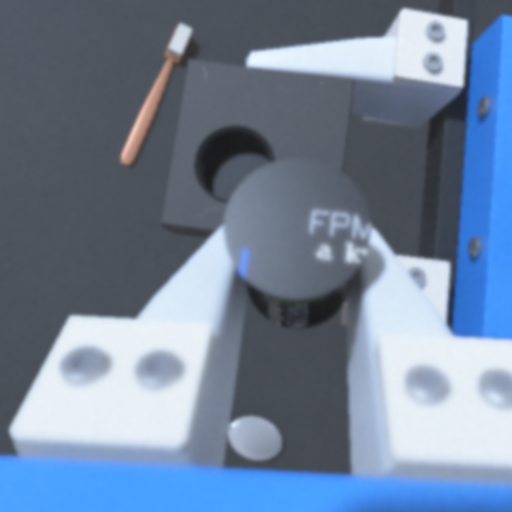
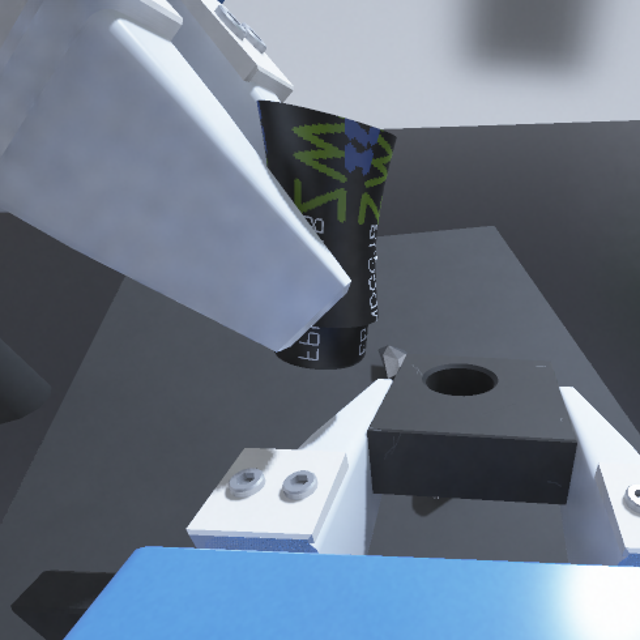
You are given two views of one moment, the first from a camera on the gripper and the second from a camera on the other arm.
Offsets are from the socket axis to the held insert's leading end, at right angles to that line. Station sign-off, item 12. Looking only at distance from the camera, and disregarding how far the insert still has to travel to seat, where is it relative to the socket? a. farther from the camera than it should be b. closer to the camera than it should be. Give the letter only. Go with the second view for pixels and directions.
b

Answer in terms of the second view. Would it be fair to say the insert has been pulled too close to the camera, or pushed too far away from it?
pulled

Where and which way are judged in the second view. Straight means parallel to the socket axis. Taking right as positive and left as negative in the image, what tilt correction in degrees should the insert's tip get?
9.1°

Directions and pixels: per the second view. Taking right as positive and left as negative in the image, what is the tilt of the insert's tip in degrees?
-9.1°
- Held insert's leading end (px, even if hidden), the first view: [298, 284]
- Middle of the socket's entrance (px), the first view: [234, 164]
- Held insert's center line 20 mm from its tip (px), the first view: [298, 260]
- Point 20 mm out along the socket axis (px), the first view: [224, 138]
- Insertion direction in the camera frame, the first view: [-0.01, 0.15, 0.99]
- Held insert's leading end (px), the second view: [320, 352]
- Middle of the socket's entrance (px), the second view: [460, 378]
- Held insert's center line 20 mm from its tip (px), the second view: [325, 247]
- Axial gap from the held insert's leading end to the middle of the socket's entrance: 13 mm
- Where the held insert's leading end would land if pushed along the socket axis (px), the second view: [328, 408]
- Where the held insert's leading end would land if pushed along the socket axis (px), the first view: [298, 287]

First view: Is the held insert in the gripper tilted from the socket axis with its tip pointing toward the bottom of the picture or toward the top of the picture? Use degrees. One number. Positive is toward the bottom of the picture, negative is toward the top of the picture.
9.1

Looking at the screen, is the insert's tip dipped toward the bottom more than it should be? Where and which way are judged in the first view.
Yes

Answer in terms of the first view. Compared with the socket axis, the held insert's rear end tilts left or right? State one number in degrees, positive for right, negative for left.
-0.6

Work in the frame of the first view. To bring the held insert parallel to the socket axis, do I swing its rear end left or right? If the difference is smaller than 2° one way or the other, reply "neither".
neither
